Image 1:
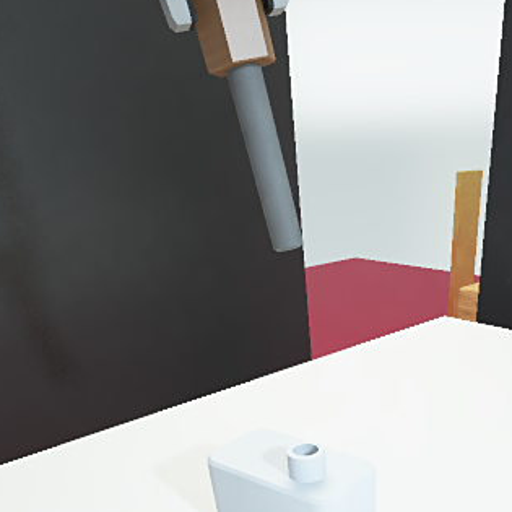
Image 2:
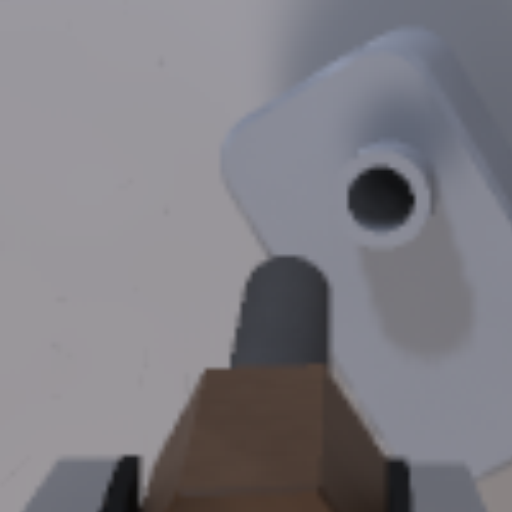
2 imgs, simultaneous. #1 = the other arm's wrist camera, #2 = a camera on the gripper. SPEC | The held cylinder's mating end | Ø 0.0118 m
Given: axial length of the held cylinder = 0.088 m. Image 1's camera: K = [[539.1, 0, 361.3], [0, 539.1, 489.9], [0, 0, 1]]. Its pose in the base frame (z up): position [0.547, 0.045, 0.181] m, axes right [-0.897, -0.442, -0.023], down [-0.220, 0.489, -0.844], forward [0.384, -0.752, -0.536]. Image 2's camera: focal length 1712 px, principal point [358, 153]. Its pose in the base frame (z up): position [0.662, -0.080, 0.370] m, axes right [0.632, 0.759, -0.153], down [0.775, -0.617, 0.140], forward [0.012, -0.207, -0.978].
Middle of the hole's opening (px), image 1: [305, 449]
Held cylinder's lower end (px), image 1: [289, 248]
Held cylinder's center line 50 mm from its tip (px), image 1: [249, 92]
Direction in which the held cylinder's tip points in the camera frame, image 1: [0.20, 0.83, 0.52]
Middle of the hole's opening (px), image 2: [380, 199]
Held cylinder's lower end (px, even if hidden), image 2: [287, 294]
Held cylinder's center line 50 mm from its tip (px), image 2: [272, 435]
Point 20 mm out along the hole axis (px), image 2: [364, 218]
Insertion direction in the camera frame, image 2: [0.15, -0.14, 0.98]
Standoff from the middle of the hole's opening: 89 mm
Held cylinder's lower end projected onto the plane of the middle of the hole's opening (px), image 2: [380, 188]
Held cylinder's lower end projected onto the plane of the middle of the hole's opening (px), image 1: [307, 451]
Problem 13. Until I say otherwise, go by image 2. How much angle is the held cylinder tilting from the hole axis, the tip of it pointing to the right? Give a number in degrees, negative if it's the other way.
-9
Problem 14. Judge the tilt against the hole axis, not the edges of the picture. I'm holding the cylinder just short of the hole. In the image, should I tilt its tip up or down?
Down
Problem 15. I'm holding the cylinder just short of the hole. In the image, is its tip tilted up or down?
Up
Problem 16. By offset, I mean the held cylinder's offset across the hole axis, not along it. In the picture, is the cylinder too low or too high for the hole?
It's too high in the picture.
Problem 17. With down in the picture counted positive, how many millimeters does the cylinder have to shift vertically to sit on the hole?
2 mm
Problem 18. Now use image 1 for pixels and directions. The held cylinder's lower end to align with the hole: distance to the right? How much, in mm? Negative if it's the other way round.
-1
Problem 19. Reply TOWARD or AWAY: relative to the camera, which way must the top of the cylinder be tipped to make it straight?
TOWARD
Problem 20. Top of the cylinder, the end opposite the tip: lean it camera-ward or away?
Camera-ward
